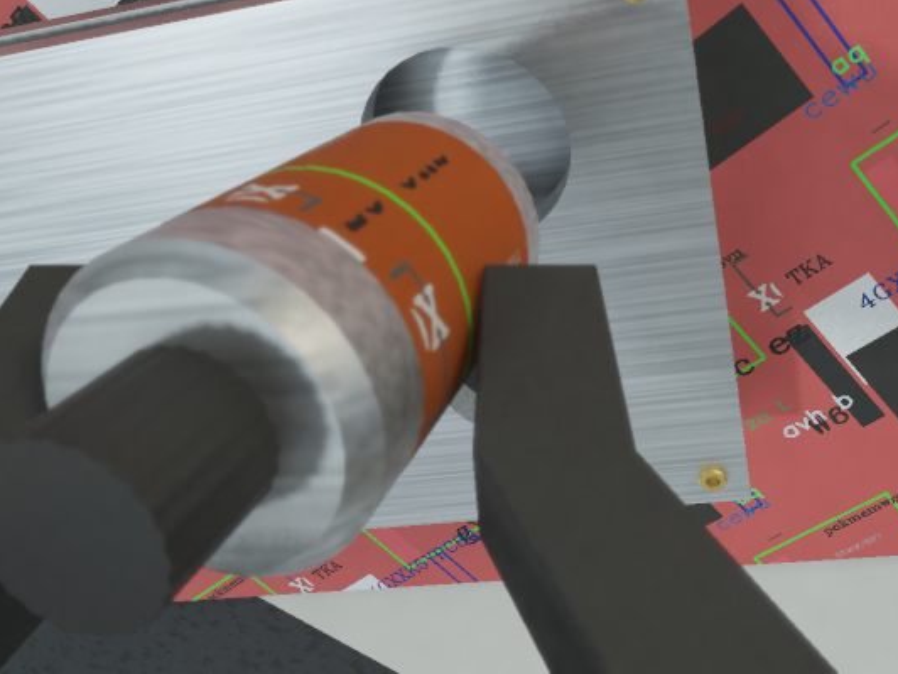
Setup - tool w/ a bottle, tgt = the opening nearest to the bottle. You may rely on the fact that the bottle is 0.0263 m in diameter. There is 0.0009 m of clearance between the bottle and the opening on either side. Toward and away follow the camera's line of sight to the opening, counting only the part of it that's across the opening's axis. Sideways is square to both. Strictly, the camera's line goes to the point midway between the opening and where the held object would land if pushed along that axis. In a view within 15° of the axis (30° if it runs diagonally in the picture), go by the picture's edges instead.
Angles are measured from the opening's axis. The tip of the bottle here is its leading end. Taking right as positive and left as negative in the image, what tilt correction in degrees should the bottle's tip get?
-11°
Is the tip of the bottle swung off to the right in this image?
Yes.
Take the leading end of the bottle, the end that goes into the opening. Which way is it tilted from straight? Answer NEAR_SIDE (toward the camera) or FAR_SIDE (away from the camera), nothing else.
FAR_SIDE
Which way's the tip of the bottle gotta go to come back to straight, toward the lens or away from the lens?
Toward
